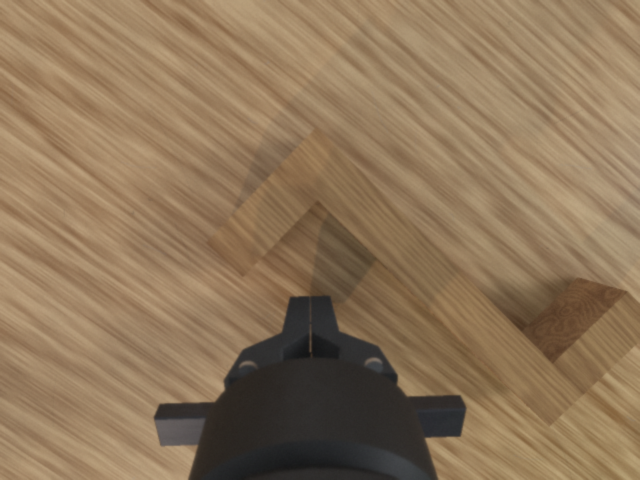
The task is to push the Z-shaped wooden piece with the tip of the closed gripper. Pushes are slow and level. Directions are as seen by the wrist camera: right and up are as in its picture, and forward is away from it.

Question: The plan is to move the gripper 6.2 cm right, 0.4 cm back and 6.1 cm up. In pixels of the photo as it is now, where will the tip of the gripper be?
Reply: (461, 173)

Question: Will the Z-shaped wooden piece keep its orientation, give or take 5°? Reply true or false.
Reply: false

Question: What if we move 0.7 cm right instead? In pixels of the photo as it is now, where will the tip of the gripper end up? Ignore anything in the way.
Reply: (327, 319)

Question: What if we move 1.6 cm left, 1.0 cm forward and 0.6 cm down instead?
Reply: (274, 327)
